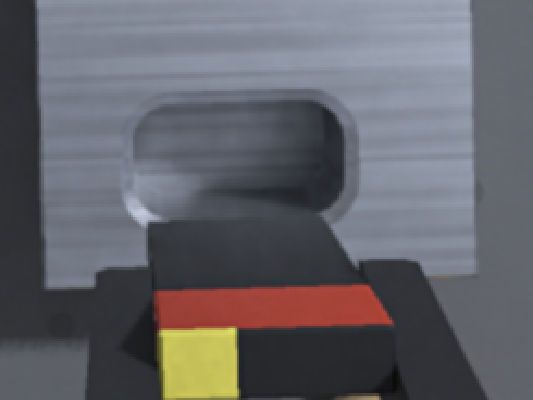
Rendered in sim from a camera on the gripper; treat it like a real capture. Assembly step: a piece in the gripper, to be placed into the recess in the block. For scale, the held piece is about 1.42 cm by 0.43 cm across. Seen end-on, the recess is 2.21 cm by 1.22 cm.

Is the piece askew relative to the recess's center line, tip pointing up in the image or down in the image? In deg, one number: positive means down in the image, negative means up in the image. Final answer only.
0
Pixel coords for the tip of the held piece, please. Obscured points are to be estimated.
(235,243)
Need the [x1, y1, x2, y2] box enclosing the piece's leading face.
[146, 214, 324, 273]
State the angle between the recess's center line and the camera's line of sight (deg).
10
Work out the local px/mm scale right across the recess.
9.7
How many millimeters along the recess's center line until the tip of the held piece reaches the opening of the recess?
Hard to tell from nearly end-on: roughly 33 to 51 mm. A side view would help.
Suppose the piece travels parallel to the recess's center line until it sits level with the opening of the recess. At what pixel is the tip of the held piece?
(207,165)
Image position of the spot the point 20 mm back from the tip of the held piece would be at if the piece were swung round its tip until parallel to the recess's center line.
(258,307)
